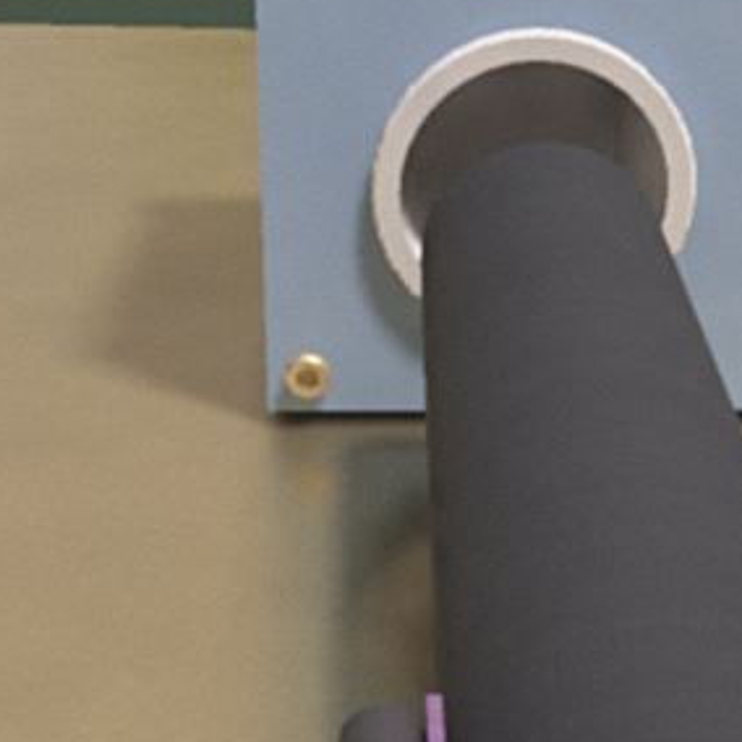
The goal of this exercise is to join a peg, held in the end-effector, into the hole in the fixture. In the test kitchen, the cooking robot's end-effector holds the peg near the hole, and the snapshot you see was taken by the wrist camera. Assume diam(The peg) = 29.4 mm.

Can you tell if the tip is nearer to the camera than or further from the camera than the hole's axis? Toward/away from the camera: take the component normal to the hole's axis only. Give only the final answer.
Further
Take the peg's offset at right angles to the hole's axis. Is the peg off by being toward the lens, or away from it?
Away from the lens, 3.6 mm.
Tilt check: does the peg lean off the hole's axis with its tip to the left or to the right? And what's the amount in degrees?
Right, 2°
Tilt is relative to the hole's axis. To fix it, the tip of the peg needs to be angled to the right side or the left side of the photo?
It needs to be angled to the left side.
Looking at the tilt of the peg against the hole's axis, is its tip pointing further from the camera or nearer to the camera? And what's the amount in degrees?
Nearer, 4°
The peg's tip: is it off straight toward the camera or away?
Toward, by 4°.
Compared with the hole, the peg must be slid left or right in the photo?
Right
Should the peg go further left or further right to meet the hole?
right
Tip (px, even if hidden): [539, 251]
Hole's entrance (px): [533, 193]
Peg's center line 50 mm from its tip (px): [582, 454]
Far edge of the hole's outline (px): [570, 313]
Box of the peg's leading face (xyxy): [436, 154, 643, 344]
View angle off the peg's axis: 23°
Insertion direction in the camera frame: [0.01, -0.35, 0.94]
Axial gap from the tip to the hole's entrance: 12.0 mm
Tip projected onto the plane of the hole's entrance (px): [531, 222]
